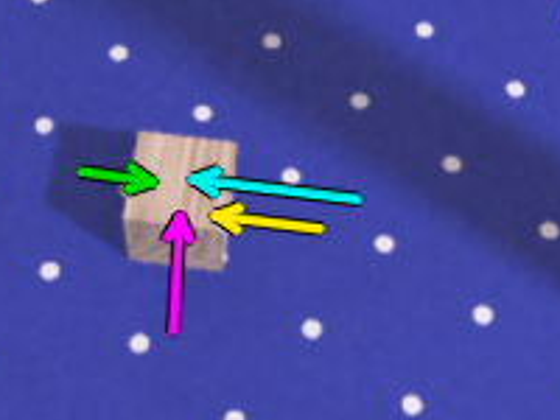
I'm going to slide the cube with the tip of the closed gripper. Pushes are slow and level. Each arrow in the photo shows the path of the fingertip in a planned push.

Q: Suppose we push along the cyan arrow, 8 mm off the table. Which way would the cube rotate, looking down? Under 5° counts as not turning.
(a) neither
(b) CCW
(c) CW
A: b

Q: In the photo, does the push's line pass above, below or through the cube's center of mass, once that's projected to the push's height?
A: Above it

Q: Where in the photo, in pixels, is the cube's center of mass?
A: [181, 202]

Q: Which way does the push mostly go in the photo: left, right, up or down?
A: left
